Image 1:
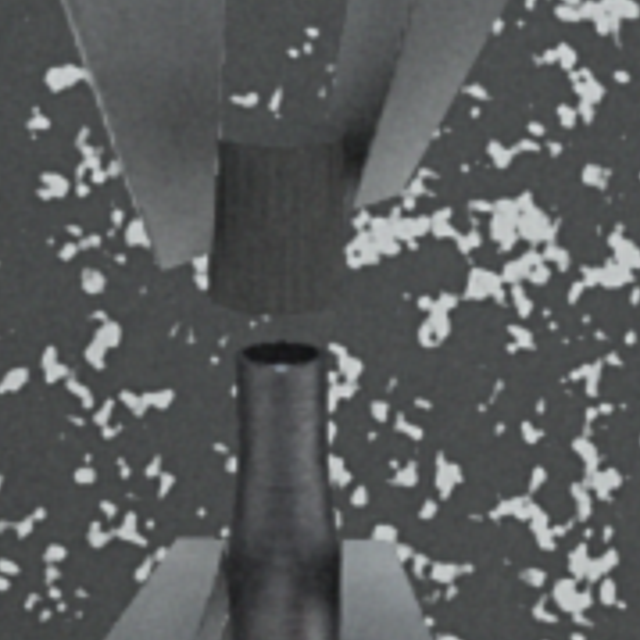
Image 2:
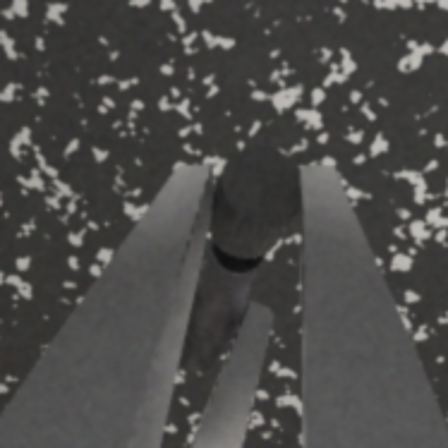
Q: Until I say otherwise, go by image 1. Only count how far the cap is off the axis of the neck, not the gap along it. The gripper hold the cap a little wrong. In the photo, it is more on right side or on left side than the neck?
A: Left side

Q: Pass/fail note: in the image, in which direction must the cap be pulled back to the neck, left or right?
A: Right

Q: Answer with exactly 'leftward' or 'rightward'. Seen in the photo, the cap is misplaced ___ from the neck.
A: leftward

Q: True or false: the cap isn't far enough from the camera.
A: False

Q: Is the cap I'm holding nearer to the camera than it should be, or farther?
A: It's farther than it should be.

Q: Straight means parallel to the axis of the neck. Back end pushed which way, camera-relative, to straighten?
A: Away from the camera.

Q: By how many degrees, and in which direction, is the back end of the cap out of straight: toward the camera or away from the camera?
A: 4°, toward the camera
